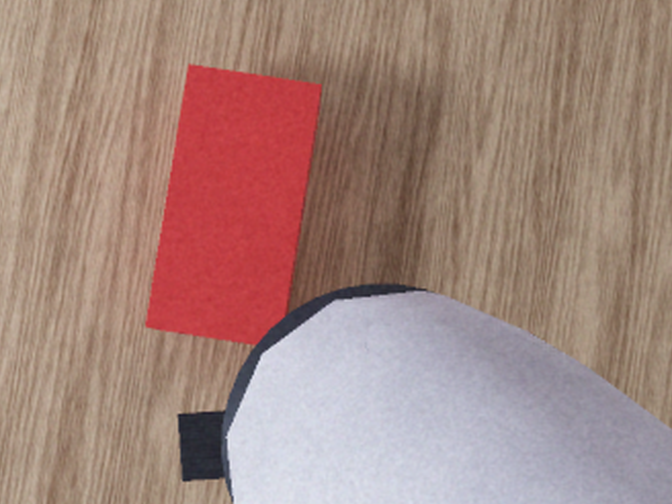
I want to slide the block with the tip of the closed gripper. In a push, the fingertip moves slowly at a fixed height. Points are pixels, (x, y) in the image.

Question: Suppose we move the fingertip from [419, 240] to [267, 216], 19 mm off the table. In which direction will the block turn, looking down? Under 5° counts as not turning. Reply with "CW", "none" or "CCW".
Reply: none
